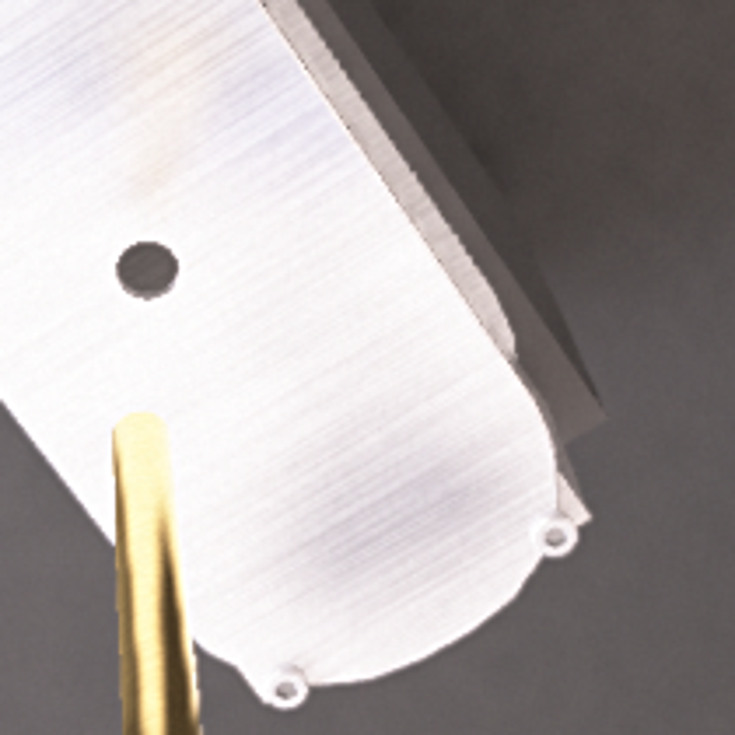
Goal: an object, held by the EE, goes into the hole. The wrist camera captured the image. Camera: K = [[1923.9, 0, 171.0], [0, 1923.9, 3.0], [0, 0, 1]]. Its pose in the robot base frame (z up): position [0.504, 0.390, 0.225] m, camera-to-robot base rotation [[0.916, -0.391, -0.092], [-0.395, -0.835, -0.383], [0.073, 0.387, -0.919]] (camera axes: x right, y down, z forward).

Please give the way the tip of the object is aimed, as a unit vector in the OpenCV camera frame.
[-0.05, -0.29, 0.96]
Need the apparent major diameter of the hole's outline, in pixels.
65
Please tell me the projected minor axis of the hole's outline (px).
59
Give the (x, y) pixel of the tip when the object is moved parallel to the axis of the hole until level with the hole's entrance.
(145, 303)
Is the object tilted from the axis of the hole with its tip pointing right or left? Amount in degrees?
2.9 degrees left
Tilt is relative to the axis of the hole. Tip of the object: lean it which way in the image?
Right
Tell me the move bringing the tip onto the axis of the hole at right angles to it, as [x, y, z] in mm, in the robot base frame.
[1.6, 2.9, -0.3]
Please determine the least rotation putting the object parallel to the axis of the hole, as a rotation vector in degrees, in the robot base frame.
[-1, -3, 0]
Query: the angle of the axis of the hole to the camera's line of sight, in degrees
24.5
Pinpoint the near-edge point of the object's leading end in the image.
(141, 413)
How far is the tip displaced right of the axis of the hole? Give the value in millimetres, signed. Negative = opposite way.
-0.2
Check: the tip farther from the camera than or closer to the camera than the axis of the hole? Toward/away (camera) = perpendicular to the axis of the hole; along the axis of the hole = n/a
farther
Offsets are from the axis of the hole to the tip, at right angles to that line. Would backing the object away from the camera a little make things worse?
Yes
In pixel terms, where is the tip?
(141, 434)
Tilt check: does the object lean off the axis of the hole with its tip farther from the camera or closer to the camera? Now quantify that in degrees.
0.0 degrees
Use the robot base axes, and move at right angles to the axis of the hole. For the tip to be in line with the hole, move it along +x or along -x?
+x
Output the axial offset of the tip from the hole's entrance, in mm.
24.3
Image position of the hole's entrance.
(147, 270)
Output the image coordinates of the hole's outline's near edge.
(148, 240)
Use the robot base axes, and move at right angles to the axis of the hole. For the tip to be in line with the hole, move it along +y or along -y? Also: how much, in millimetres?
2.9 mm +y
